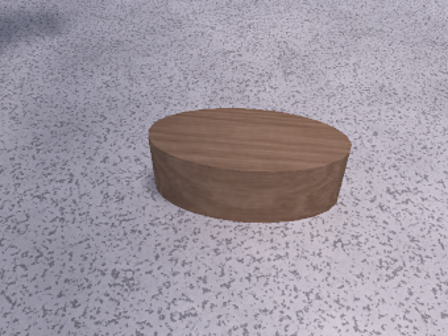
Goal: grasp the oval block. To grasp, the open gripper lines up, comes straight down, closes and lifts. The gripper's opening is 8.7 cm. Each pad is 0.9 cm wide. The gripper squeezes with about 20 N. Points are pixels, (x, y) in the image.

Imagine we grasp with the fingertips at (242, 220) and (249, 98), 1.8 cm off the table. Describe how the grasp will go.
It's held firmly, and lifts cleanly.
